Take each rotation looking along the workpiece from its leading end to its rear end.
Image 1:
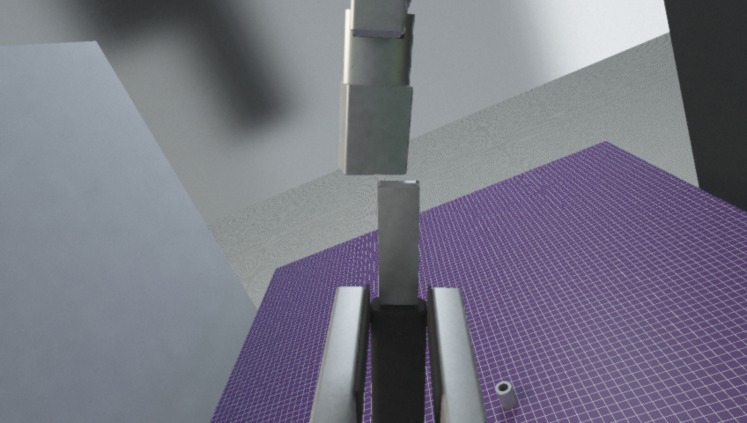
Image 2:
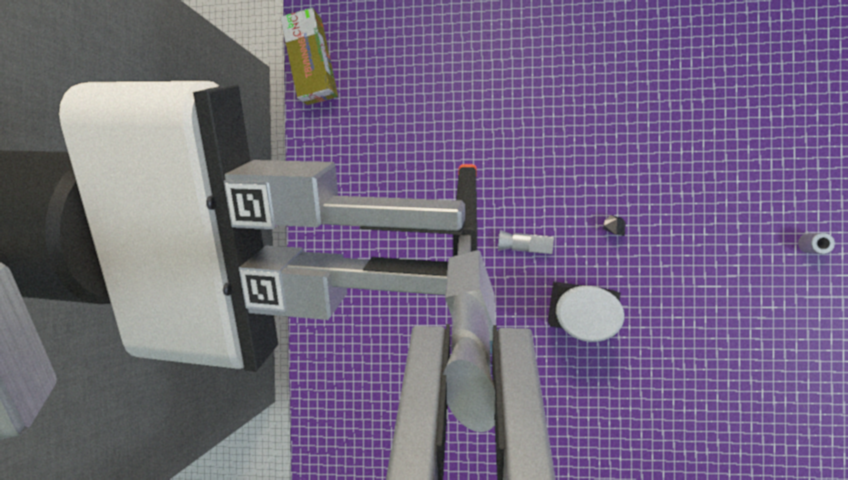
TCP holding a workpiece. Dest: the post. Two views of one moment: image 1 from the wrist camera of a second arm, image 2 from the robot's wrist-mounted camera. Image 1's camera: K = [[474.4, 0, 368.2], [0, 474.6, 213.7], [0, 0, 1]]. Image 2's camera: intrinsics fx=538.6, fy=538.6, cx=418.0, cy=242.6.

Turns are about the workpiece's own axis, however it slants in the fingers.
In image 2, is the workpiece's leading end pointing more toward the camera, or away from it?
Away
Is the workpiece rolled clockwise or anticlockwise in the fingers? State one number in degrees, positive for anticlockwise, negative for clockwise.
-17
